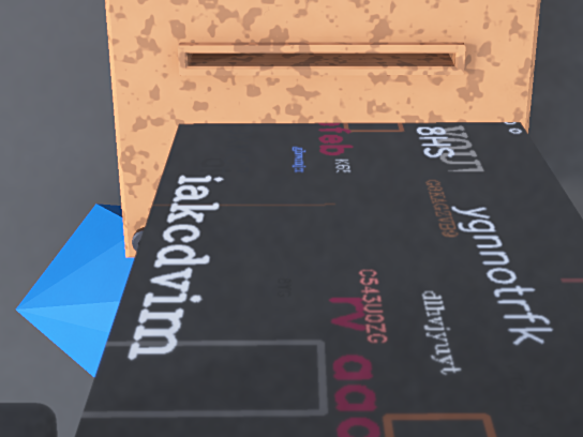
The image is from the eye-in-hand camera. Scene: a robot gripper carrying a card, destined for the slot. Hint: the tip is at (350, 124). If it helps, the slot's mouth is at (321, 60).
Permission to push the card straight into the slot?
Not yet. Move the card 4.1 mm left and 3.8 mm to the far side. Then slide it straight in.
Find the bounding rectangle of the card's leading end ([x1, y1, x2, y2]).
[187, 121, 511, 128]
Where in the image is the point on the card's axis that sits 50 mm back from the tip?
(379, 318)
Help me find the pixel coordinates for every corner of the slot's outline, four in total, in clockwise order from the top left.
(186, 53), (456, 53), (455, 66), (187, 66)
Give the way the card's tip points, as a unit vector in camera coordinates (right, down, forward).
[-0.01, -0.32, 0.95]
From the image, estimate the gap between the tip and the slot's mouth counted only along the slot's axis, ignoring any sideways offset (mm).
43.3 mm
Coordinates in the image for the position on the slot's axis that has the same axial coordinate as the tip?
(326, 148)
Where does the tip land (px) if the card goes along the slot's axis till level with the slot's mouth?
(339, 41)
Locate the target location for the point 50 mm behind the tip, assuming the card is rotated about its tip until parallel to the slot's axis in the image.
(374, 319)
